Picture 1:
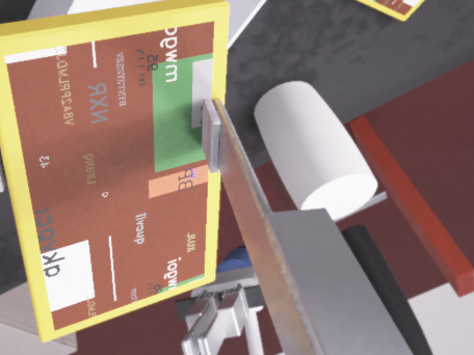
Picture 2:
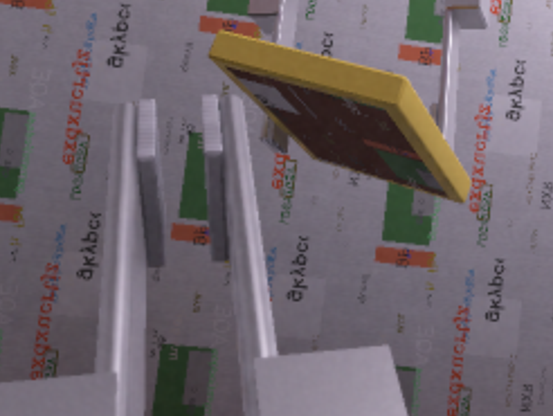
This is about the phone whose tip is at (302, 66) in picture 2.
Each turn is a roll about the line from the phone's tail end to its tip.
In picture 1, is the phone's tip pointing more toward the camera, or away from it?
away

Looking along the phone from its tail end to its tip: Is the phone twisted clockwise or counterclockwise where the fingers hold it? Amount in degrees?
counterclockwise, 15°

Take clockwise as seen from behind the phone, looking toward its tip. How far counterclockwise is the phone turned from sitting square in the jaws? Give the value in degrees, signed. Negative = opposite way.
15

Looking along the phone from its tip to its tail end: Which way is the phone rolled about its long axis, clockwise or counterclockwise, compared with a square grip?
clockwise
